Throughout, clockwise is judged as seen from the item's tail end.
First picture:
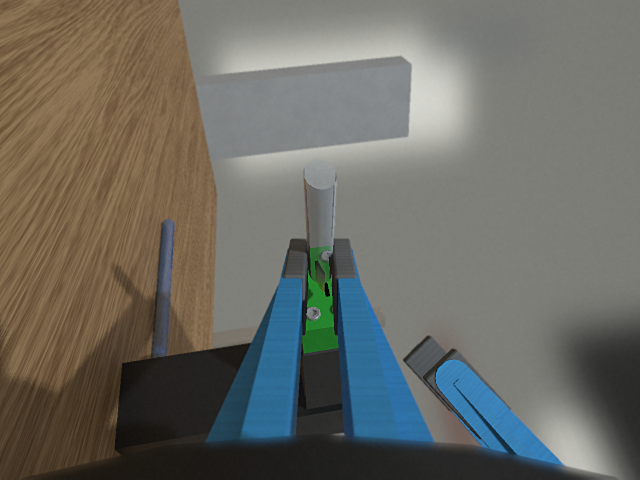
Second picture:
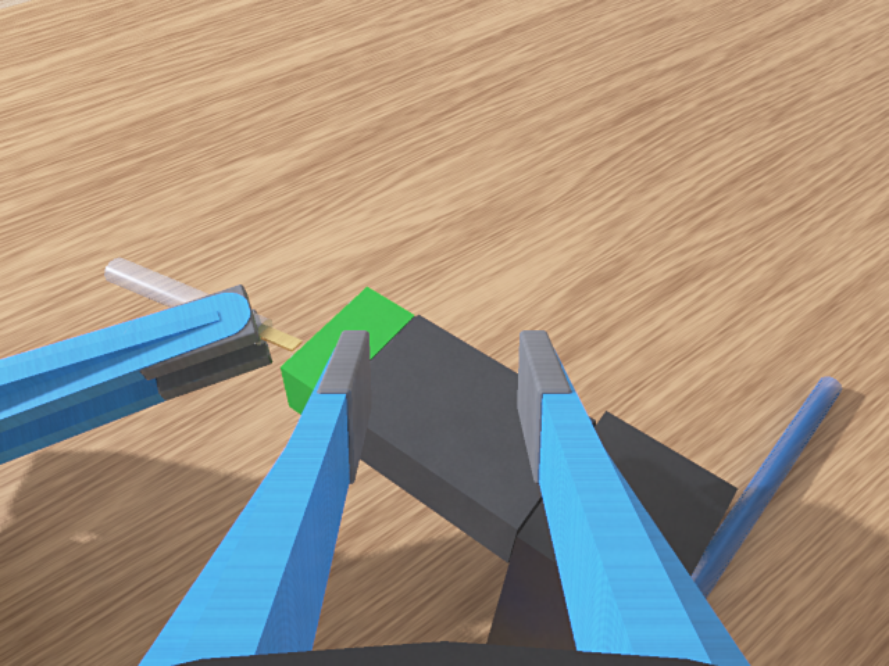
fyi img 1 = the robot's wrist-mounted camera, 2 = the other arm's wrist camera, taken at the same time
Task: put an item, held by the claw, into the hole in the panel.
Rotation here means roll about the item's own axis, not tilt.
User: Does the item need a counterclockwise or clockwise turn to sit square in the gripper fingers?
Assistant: Clockwise
